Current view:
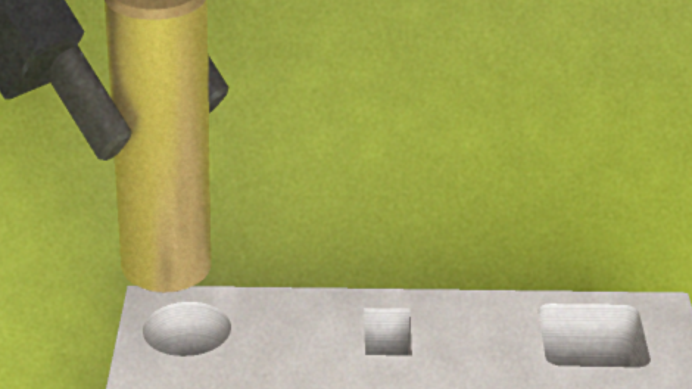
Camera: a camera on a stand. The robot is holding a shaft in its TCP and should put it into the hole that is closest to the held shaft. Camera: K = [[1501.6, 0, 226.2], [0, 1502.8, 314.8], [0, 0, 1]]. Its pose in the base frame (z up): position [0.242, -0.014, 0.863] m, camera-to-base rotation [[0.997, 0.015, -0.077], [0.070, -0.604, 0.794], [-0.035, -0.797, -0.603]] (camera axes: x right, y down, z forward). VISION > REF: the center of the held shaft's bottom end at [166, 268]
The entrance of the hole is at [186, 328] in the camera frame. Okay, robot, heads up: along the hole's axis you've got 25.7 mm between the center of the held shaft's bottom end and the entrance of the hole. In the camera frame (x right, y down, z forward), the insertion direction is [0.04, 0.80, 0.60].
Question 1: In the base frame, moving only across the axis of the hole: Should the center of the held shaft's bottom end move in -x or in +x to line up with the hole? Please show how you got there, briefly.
Move right ≈ 5.2 mm, along [0.99, 0.14, 0.00]
Move away from the camera ≈ 1.9 mm, along [-0.14, 0.99, 0.00]
x: 5.2 × 0.99 + 1.9 × -0.14 = 4.9 mm
=> +x
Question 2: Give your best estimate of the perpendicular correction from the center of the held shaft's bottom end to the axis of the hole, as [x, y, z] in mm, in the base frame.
[4.9, 2.6, 0.0]
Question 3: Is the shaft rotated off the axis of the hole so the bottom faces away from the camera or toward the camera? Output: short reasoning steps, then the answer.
If it were straight, the shaft would be seen about 55° from end-on
It's seen about 53° from end-on
Its top leans 55 - 53 = 2° toward the camera, so its bottom points away from the camera
=> Away
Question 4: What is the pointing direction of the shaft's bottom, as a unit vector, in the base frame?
[-0.03, 0.03, -1.00]
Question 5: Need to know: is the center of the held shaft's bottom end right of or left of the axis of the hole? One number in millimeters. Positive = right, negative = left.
-5.2
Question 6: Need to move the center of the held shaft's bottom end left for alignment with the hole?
No
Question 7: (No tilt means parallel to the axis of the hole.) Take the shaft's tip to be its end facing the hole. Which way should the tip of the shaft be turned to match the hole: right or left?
Right
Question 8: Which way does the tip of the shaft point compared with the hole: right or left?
Left
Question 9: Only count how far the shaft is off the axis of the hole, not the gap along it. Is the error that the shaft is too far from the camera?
No
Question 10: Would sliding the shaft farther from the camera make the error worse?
No
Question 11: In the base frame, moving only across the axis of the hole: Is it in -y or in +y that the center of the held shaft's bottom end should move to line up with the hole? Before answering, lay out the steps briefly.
Move right ≈ 5.2 mm, along [0.99, 0.14, 0.00]
Move away from the camera ≈ 1.9 mm, along [-0.14, 0.99, 0.00]
y: 5.2 × 0.14 + 1.9 × 0.99 = 2.6 mm
=> +y
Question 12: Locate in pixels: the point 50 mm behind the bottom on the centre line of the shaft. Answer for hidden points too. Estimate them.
[161, 133]
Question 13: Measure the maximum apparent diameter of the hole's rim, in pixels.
89 px
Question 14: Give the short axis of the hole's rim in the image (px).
54 px
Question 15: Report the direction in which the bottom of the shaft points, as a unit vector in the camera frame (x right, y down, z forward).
[0.01, 0.78, 0.63]
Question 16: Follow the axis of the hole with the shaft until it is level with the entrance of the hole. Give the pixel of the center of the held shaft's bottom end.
[171, 333]
